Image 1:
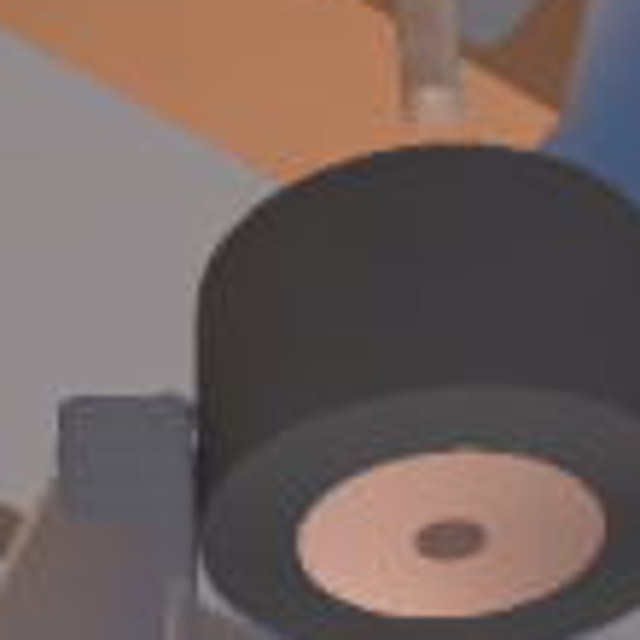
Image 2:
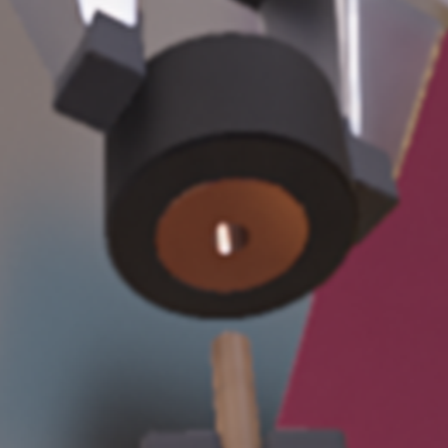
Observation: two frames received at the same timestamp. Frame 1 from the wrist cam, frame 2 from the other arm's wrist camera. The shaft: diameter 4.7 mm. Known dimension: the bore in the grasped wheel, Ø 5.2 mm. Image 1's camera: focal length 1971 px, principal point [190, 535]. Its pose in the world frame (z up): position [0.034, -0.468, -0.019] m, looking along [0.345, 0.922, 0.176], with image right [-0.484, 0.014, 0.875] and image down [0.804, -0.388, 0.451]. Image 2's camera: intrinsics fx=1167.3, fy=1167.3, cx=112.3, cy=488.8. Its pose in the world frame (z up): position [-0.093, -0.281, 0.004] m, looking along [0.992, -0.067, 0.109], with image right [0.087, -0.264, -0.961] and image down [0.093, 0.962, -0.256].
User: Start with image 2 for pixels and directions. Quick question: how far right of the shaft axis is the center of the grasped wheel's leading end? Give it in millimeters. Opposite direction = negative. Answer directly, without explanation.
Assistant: 1
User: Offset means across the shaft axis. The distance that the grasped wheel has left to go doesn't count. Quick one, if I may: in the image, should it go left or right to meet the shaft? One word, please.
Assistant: left
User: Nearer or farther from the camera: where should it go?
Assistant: nearer
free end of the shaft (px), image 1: [433, 117]
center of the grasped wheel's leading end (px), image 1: [428, 300]
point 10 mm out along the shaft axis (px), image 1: [443, 212]
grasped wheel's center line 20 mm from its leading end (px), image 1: [449, 528]
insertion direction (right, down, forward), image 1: [0.00, -0.84, 0.55]
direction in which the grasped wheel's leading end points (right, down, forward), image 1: [0.00, -0.84, 0.55]
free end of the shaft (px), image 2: [229, 340]
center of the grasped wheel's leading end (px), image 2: [231, 238]
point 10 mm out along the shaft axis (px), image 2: [224, 282]
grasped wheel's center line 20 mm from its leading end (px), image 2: [221, 140]
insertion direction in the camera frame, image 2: [0.01, 0.82, -0.57]
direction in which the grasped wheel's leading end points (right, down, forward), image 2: [0.01, 0.82, -0.57]
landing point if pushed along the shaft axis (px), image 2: [241, 343]
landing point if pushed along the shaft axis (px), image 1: [412, 116]
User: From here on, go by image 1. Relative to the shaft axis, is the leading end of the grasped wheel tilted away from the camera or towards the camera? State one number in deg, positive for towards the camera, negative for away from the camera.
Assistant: 0
